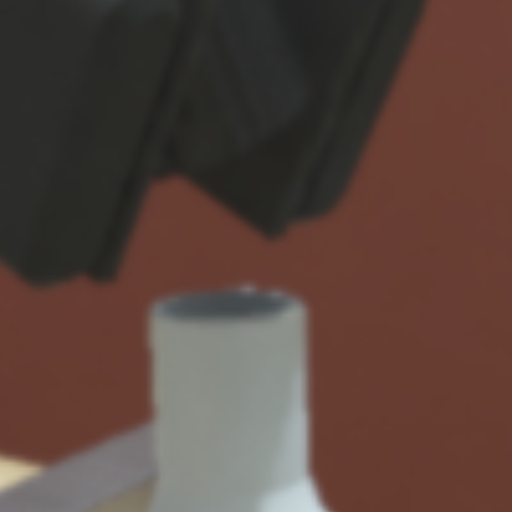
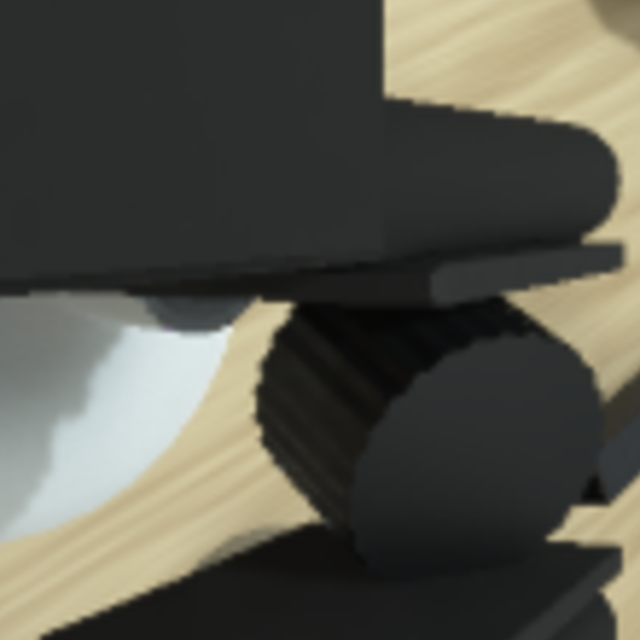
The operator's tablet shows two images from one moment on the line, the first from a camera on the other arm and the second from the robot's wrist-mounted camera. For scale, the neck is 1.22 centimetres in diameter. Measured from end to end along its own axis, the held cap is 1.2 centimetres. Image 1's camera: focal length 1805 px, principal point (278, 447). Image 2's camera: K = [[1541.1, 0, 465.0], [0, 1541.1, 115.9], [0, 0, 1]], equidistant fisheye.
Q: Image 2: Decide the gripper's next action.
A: Swing the held cap's tail end 22° up in the image and 5° away from the camera, pivoting on its leading end. Shift the held cap 7.1 mm up in the image and 4.9 mm towards the camera. Then push it straight on.
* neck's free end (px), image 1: (226, 304)
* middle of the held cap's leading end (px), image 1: (198, 129)
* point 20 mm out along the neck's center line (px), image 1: (217, 48)
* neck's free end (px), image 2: (201, 248)
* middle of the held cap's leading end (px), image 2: (379, 374)
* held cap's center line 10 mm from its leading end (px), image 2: (460, 449)
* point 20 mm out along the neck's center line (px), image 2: (382, 259)
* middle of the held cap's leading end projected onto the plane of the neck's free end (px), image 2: (248, 354)
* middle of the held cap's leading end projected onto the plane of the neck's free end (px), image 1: (205, 328)
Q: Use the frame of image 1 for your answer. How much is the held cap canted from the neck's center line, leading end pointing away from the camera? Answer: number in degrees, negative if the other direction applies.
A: 12
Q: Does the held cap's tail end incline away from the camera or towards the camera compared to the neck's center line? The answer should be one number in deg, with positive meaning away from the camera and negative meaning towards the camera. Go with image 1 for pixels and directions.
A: -12
